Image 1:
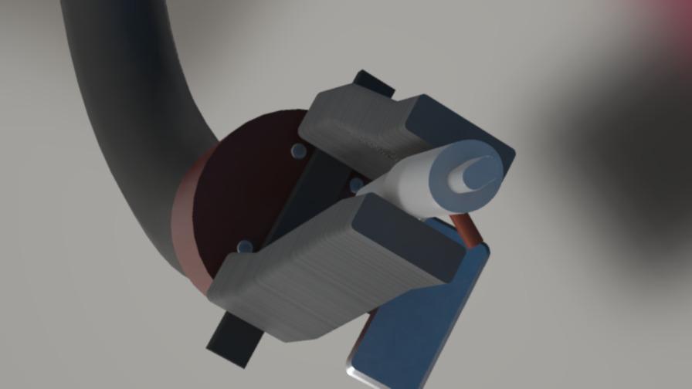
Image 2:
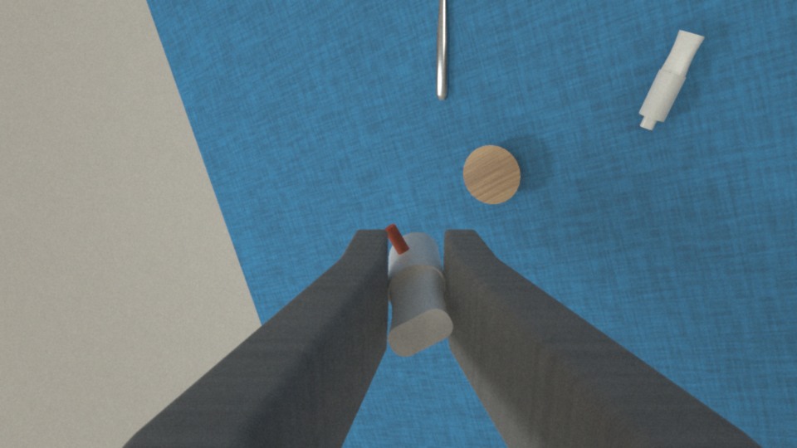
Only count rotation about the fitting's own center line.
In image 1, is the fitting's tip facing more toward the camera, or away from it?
toward

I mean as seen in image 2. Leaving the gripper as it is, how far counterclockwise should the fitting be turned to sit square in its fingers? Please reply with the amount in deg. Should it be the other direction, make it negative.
-30
